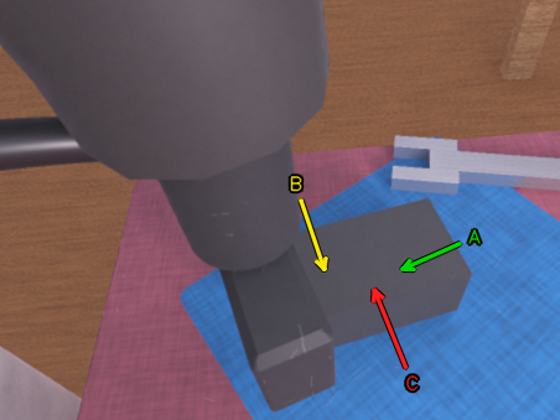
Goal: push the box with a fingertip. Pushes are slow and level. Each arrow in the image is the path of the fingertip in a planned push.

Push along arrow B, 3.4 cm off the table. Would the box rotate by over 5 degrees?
Yes.
